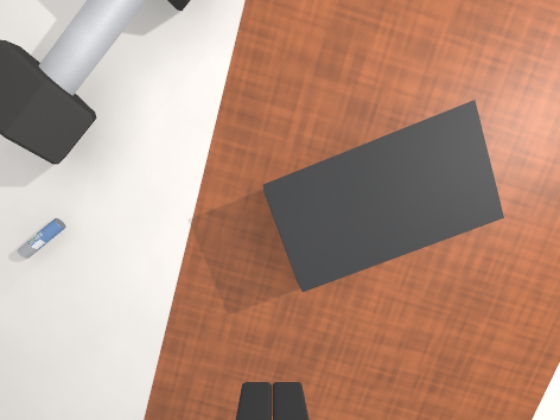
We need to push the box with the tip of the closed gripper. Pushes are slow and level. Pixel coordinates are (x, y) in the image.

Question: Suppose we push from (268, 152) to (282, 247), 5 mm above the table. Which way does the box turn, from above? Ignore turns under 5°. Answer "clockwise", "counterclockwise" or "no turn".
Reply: counterclockwise
